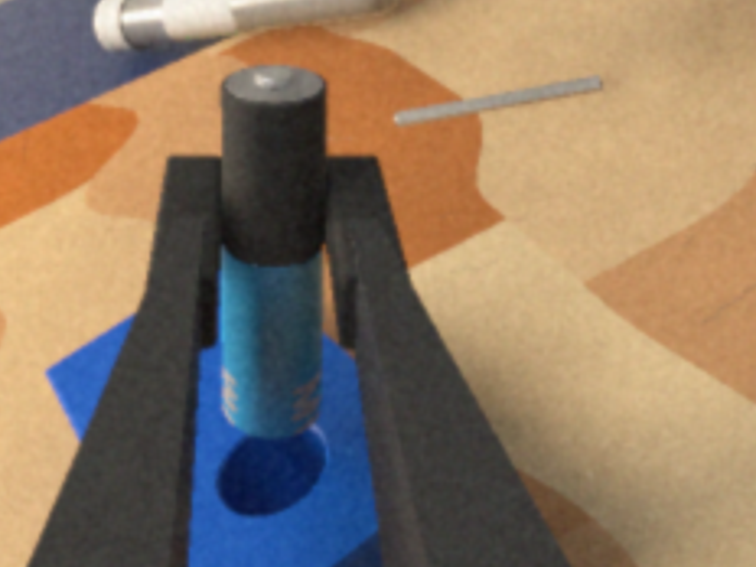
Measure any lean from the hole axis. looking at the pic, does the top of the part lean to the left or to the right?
right
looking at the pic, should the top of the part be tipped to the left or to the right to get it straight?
left
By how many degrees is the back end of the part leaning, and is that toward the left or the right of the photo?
20°, toward the right.
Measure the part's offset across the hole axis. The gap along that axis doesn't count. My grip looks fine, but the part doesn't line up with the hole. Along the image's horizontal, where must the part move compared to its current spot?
To the left of it.
